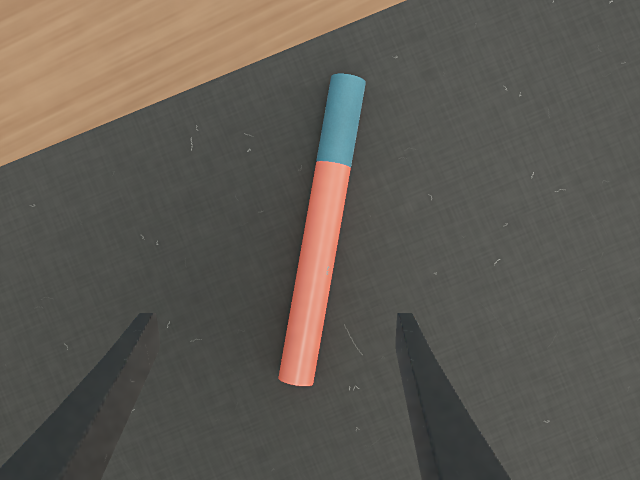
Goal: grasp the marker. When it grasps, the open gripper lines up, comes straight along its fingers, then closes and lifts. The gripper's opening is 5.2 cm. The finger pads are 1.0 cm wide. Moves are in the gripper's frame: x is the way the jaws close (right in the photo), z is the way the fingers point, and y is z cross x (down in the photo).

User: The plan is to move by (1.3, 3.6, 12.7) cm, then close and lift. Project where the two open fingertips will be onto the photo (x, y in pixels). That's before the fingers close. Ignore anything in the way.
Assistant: (271, 243) and (386, 243)

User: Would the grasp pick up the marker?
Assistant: Yes.

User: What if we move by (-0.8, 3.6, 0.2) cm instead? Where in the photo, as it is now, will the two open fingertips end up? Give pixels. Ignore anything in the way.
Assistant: (145, 447) and (353, 448)

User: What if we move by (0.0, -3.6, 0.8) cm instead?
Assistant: (148, 157) and (400, 157)
